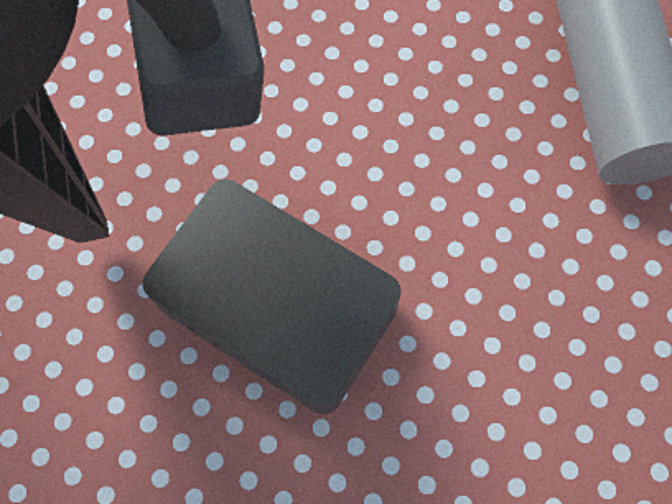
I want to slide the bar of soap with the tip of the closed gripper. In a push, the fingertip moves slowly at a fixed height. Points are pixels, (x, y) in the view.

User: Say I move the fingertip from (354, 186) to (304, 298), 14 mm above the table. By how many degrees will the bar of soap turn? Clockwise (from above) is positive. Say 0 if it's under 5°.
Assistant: 23
